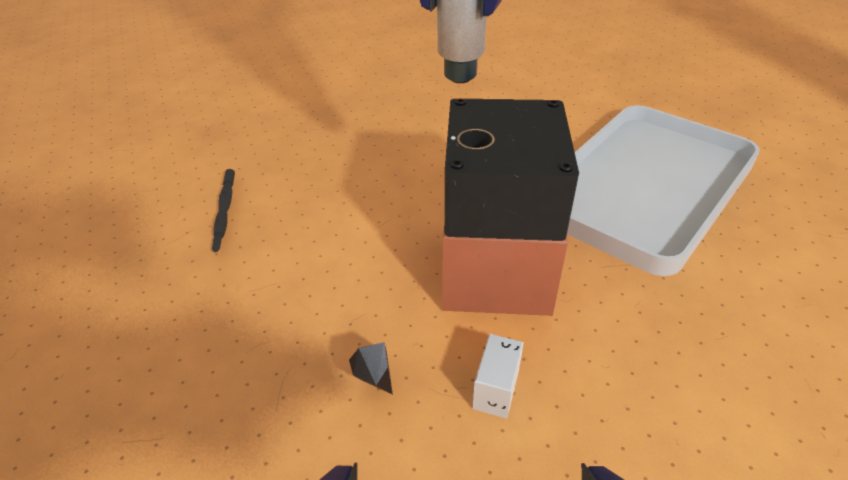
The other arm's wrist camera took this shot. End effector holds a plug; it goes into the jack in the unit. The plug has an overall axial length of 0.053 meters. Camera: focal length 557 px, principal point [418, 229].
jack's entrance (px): [475, 138]
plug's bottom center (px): [460, 77]
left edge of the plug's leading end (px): [448, 77]
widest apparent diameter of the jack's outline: 33 px
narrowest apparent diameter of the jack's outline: 18 px
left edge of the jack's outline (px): [459, 138]
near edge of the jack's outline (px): [475, 148]
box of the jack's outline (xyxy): [459, 130, 492, 147]
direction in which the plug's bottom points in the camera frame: [0.03, 0.69, 0.72]
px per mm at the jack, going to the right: 2.1
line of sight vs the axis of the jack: 58°
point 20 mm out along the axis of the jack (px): [477, 101]
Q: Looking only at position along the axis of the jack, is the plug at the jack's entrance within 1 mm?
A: no
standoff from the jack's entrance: 25 mm
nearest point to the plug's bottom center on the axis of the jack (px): [478, 91]
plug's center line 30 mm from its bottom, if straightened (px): [461, 13]
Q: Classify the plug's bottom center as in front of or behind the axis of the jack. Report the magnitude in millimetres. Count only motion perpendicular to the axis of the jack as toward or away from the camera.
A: behind, 14 mm
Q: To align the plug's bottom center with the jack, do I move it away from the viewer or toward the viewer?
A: toward
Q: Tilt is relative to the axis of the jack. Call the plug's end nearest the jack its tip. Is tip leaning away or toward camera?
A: away
